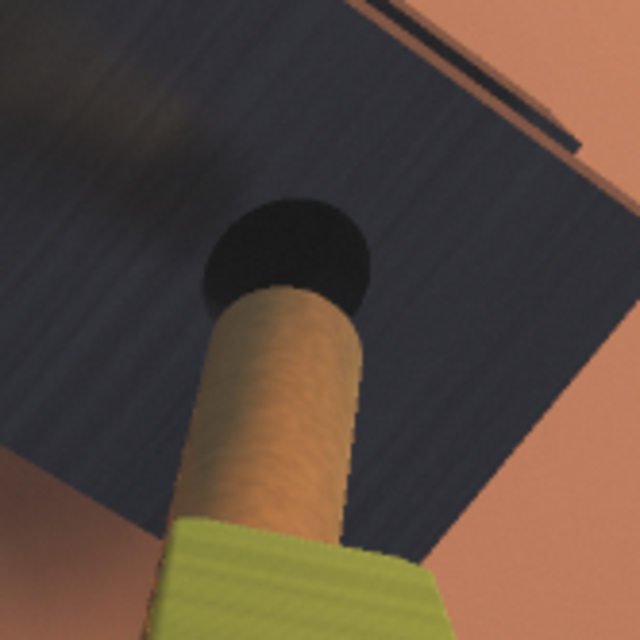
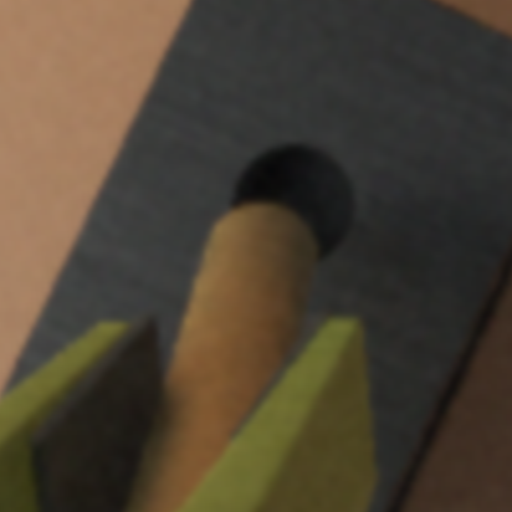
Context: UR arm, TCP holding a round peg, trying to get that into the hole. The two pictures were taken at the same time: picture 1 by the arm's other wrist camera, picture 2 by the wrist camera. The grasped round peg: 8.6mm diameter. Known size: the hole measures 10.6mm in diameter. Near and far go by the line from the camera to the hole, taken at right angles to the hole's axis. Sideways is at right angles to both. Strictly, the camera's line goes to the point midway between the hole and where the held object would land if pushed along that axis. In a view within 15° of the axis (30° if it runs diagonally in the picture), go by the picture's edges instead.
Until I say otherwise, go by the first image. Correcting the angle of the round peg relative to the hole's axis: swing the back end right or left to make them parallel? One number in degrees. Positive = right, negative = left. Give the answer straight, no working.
19
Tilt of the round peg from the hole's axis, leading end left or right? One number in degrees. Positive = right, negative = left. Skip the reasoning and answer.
19
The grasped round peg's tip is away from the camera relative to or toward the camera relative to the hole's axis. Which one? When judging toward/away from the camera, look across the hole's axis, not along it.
Toward
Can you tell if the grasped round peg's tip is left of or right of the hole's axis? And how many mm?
Left, 2.4 mm
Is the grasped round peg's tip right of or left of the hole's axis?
Left
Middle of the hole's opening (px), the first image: (287, 278)
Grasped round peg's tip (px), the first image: (285, 355)
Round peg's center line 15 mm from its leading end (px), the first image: (259, 502)
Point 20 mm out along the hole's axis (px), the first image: (390, 441)
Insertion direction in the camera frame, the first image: [-0.27, -0.32, 0.91]
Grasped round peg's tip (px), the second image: (262, 254)
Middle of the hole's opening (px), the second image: (293, 205)
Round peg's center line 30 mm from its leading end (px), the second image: (218, 430)
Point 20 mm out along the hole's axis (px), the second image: (238, 216)
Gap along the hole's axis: 11.1 mm
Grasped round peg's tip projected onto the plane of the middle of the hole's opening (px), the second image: (291, 246)
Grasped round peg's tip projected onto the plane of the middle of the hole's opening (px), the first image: (234, 269)
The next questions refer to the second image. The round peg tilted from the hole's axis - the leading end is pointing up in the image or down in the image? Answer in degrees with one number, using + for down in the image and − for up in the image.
-20
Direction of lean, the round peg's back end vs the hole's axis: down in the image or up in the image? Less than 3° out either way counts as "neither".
Down
